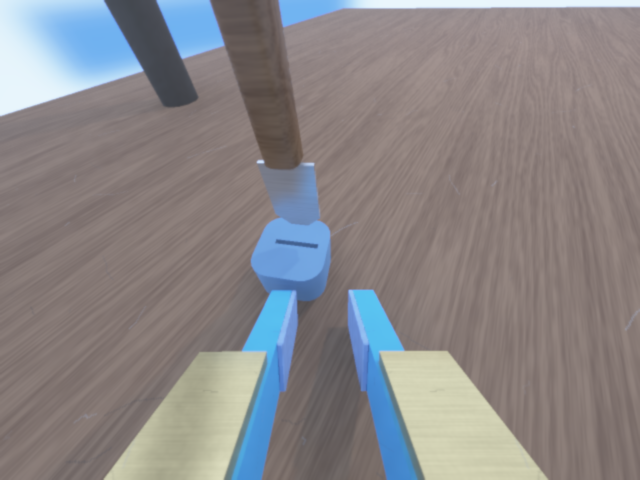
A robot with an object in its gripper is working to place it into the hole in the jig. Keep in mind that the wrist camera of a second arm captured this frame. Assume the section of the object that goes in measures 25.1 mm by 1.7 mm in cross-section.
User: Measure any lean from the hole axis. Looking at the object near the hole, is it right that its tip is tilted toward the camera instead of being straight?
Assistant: No
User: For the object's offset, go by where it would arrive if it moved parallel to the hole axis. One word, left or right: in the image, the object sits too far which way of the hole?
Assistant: right
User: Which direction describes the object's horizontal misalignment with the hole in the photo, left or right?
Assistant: Right
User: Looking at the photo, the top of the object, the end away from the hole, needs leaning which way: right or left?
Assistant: right
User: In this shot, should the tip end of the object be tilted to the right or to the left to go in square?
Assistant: It should be tilted to the left.
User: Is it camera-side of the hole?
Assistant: No.
